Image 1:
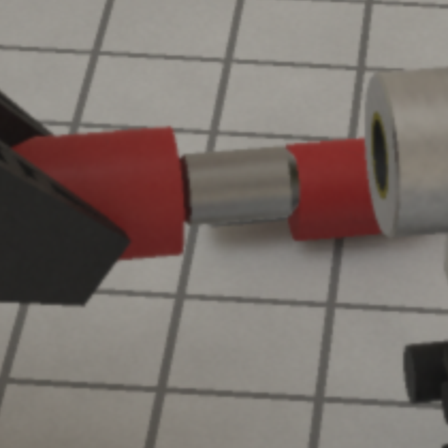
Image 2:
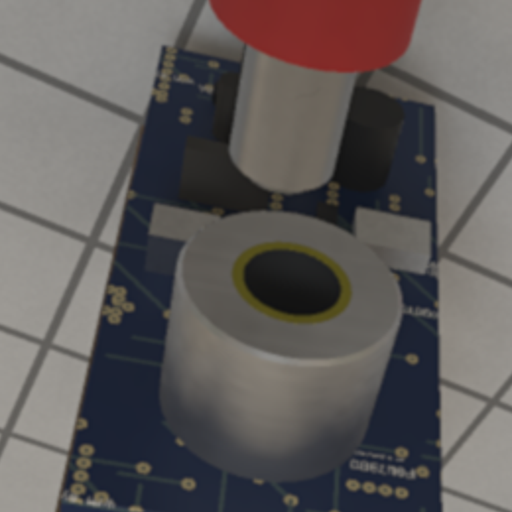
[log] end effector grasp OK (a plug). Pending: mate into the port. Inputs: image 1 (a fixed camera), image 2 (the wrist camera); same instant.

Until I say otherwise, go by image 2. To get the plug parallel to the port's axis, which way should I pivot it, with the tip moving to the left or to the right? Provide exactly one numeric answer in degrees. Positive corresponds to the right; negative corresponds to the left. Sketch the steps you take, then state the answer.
Tip at (279,170)
10 mm back along its center line: (301,60)
If it were straight, that would be at (301,60)
The difference has a component of 0.0 px to the right
At about 13.61 px/mm, that's 0.0 / 13.61 = 0.0 mm
Its tail end leans asin(0.0 / 10) = 0° that way
Answer: 0
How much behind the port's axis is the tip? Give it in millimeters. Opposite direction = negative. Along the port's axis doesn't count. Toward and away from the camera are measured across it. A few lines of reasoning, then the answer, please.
Image 2: tip at (279,170), port at (292,282)
Image 1: tip at (295,180), port at (379,155)
Let g be the gap along the axis, d the offset away from image 2's camera, and s the offset to the right in image 2
s ≈ -2.9 mm
In image 2 it looks 8.3 mm out along the axis: 0.77 g + 0.64 d + 0.01 s = 8.3
In image 1 it looks 2.1 mm across the axis (down is positive): 0.79 d - 0.62 s = 2.1
Solving: g = 10.5 mm, d = 0.4 mm
Answer: +0.4
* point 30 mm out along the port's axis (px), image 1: (125,176)
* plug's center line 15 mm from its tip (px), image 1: (167,191)
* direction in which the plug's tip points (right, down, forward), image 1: [0.97, -0.08, 0.21]
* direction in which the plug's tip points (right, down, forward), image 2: [-0.25, 0.62, 0.75]
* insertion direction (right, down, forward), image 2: [-0.25, 0.62, 0.75]
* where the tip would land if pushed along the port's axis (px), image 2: (259,271)
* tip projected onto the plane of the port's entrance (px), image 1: (384,173)
